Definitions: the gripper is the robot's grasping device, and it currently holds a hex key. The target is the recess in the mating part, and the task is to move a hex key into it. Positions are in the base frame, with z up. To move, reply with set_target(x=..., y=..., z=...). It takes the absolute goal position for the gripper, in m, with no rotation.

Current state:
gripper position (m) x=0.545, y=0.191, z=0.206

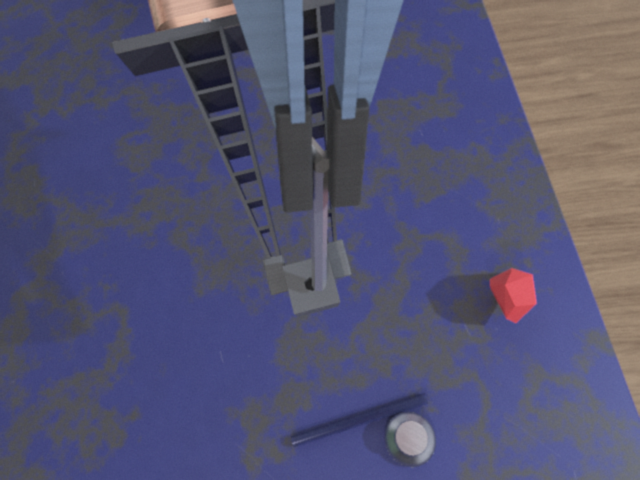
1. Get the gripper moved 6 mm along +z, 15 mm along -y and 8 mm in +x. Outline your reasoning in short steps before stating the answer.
Now at x=0.545, y=0.191, z=0.206
Move by x=0.008, y=-0.015, z=0.006
x: 0.545 + 0.008 = 0.553
y: 0.191 - 0.015 = 0.176
z: 0.206 + 0.006 = 0.212
Final answer: set_target(x=0.553, y=0.176, z=0.212)
